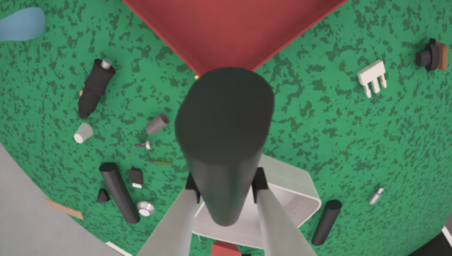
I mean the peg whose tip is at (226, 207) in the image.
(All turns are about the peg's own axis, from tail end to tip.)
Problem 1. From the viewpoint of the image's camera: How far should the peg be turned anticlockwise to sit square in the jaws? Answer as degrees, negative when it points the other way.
17
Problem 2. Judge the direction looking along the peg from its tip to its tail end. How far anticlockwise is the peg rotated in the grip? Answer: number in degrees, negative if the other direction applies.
17
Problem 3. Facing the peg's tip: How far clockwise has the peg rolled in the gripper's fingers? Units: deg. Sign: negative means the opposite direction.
-17
